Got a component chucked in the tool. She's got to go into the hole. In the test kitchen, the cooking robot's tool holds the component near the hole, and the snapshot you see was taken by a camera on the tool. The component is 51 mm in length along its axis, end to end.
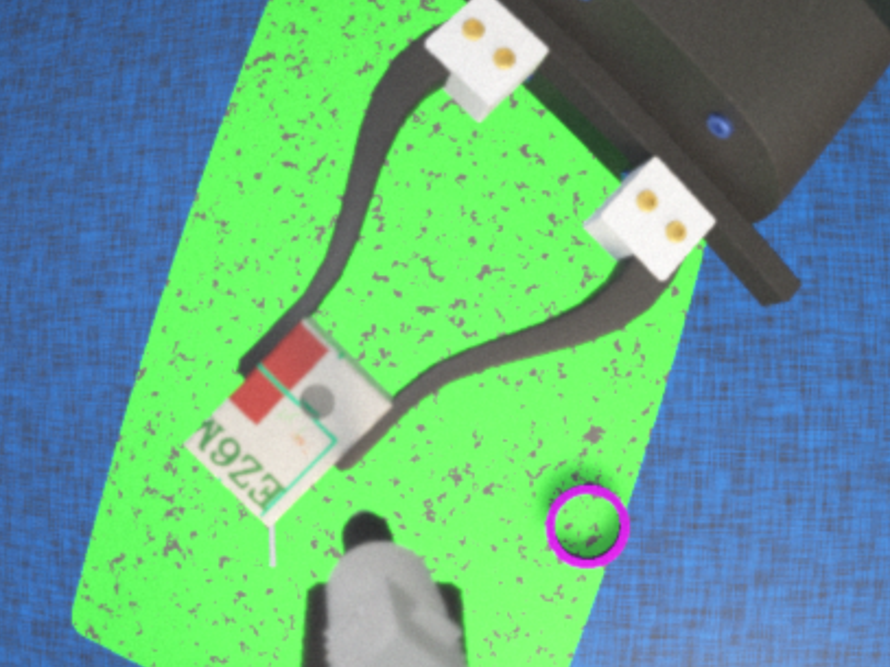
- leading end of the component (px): [363, 524]
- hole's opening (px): [317, 401]
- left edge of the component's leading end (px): [346, 524]
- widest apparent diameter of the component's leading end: 35 px
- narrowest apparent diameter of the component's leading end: 32 px
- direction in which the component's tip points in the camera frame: [-0.11, -0.15, 0.98]
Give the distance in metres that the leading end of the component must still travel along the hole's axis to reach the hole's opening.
Hard to tell from nearly end-on: about 0.0030 to 0.0190 m. A look from the side would settle it.
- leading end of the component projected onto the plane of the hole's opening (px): [365, 508]
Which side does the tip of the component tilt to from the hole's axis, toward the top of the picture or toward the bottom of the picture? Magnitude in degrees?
up, 5°
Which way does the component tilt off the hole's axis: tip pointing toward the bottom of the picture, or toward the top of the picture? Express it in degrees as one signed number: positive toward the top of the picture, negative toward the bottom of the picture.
5
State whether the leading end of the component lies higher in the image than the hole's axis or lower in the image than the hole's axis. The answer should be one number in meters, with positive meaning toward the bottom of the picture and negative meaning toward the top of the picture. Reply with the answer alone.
0.0185
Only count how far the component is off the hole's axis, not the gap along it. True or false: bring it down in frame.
False
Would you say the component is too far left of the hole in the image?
No
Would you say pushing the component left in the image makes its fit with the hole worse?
No
